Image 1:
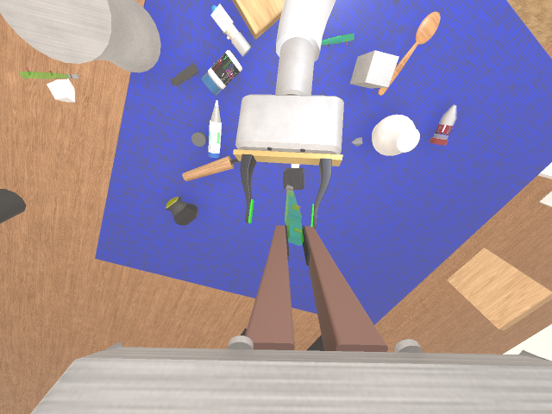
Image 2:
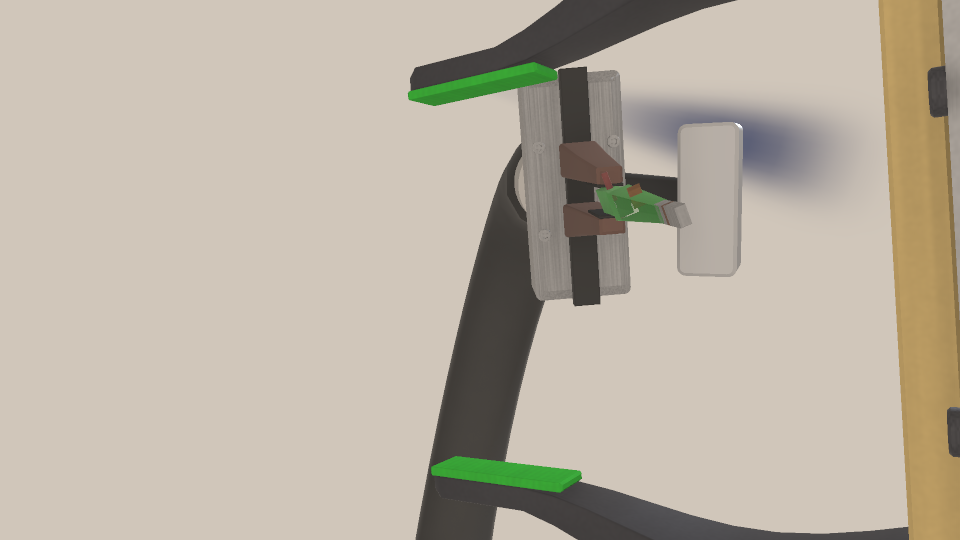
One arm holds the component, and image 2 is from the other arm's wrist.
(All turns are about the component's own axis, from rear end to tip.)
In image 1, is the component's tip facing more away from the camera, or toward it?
Away
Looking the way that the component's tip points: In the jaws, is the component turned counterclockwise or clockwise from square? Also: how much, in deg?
Clockwise, 18 degrees
